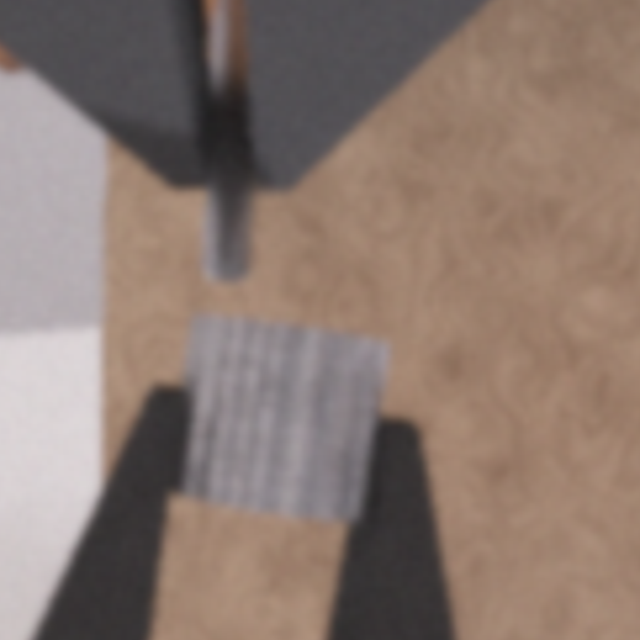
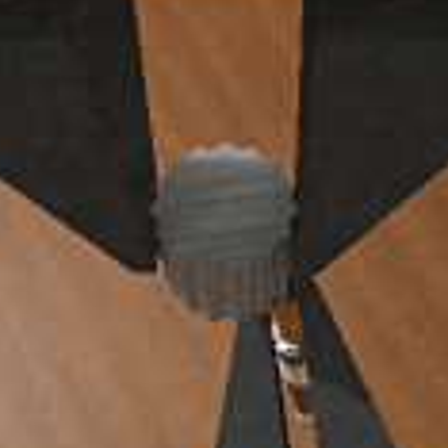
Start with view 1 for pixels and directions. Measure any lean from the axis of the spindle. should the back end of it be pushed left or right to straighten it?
right
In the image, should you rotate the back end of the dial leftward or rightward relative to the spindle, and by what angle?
Rightward, 6°
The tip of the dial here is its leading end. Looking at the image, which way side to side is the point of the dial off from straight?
Right
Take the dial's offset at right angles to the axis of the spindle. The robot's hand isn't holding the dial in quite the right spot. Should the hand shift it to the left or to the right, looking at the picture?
It should shift it to the left.
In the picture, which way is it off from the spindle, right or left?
right
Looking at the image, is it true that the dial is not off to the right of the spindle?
No
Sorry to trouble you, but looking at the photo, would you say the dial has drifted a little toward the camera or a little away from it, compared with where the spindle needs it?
toward
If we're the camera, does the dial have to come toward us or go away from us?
away from us
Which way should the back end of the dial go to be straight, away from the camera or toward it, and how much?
Toward the camera, 7 degrees.
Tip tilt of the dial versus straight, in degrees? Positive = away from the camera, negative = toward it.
-7°
